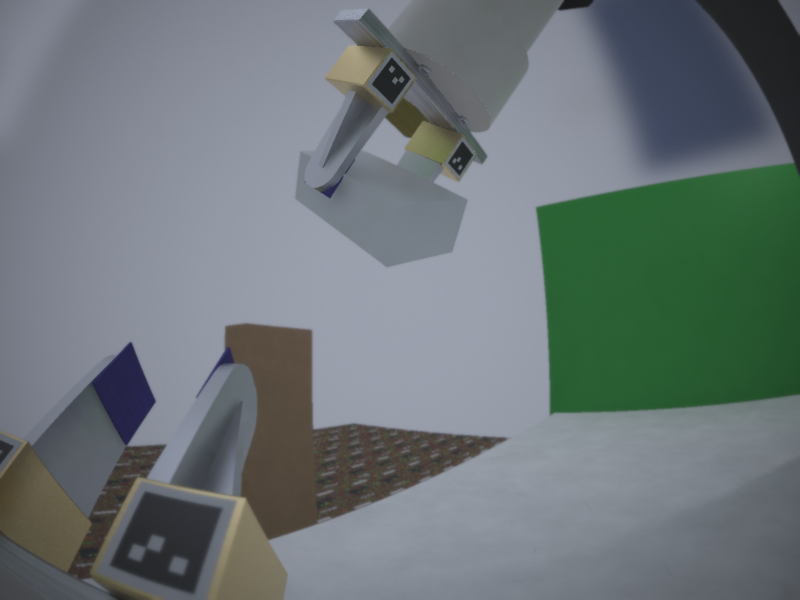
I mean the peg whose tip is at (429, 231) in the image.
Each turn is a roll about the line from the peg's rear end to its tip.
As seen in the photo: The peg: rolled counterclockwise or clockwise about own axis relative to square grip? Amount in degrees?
30.0° counterclockwise

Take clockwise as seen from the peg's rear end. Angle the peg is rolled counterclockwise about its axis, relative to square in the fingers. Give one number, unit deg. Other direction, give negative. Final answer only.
-30.0

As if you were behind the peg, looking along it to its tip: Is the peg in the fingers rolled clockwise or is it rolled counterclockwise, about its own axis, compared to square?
Clockwise

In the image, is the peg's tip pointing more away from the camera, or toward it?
Toward
